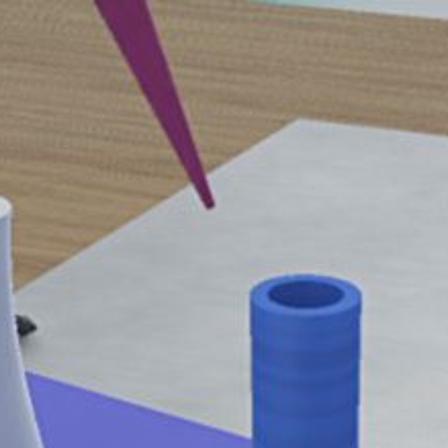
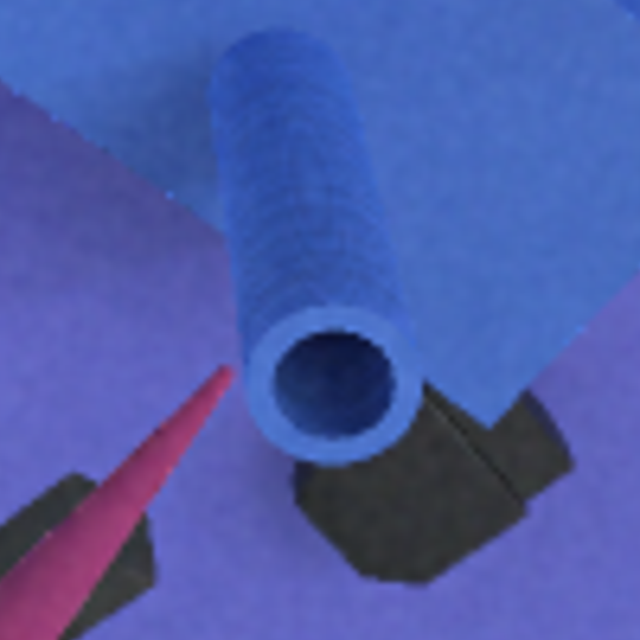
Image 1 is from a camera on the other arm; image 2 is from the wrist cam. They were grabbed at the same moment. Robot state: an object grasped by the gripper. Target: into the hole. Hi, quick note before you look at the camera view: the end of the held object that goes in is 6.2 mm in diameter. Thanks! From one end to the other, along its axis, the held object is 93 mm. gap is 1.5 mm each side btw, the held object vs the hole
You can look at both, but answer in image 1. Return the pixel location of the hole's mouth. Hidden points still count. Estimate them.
(305, 294)
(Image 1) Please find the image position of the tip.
(210, 205)
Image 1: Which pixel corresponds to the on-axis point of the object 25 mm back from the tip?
(129, 21)
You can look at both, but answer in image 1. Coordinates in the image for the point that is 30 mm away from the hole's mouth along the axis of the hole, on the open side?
(306, 33)
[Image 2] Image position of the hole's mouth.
(334, 385)
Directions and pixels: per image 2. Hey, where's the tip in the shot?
(226, 373)
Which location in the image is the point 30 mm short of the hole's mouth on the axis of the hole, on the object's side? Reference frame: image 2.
(369, 607)
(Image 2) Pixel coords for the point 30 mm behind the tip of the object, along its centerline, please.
(23, 616)
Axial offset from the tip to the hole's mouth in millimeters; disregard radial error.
11 mm
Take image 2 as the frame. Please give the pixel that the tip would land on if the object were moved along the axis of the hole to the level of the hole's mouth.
(218, 302)
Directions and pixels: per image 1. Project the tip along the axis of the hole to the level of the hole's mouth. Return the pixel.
(213, 296)
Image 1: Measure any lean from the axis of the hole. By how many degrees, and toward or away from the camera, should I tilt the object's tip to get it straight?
23 degrees, toward the camera.
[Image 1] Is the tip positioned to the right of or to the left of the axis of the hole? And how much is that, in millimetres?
left, 11 mm
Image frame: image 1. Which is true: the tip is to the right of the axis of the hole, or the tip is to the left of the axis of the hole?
left
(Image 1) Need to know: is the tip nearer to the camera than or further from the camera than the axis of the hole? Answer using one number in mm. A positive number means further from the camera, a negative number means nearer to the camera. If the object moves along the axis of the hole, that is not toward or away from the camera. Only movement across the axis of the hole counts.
0
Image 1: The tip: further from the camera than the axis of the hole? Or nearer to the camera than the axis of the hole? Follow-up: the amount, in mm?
0 mm
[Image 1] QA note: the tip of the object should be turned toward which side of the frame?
Left
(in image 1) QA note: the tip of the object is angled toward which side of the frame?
Right
